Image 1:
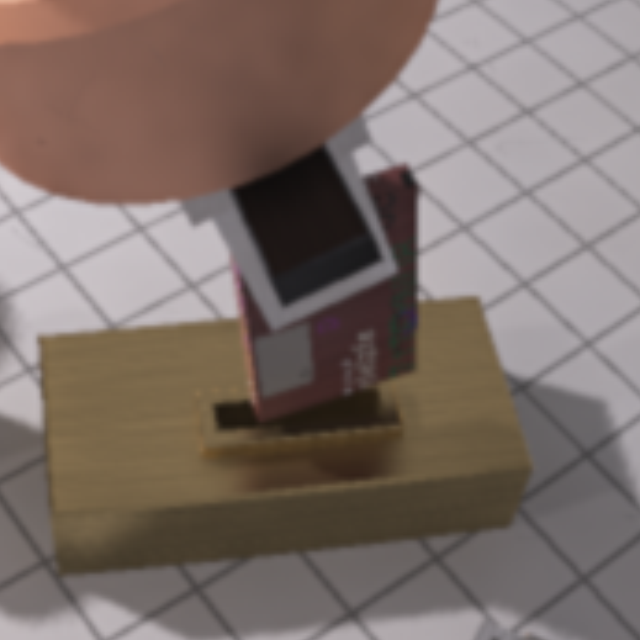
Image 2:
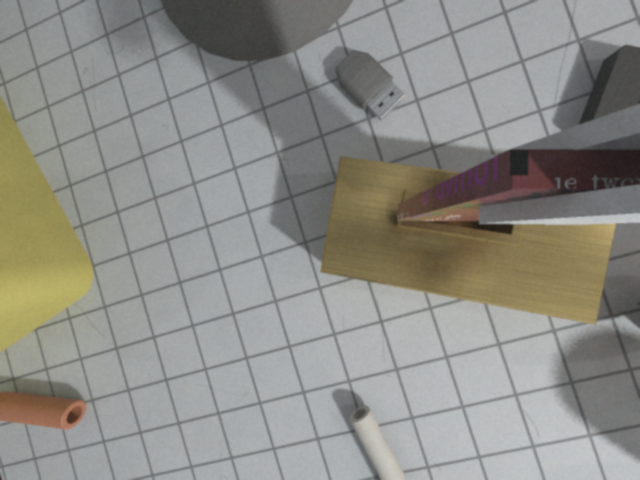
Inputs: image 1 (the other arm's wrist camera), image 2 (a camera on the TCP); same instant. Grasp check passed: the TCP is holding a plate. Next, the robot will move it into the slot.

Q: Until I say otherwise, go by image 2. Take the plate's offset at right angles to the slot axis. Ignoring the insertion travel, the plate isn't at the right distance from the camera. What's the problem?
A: It's too close to the camera.

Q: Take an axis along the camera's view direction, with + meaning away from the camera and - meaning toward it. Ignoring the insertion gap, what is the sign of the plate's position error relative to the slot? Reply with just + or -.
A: -

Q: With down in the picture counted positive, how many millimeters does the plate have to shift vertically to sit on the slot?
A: 2.5 mm

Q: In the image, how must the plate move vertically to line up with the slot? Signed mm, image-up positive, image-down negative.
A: -2.5 mm

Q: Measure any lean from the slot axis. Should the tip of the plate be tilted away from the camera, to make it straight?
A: Yes

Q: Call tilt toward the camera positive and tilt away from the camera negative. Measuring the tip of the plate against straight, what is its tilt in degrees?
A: +8°

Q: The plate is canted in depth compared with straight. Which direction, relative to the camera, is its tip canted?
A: Toward the camera

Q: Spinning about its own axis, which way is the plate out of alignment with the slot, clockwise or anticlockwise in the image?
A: It's out anticlockwise.

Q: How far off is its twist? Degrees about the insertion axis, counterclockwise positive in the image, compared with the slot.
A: +10
